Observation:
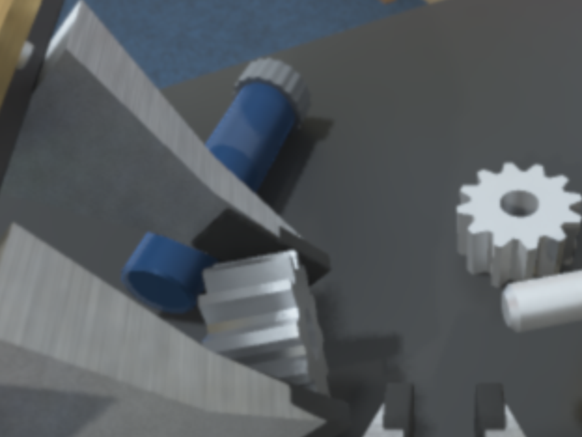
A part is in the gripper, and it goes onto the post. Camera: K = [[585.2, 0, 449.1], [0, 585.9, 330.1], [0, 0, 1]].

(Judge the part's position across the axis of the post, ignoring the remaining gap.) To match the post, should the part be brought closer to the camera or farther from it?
Closer
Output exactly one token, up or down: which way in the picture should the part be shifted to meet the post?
down
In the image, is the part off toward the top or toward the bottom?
Top
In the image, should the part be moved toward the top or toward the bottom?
Bottom
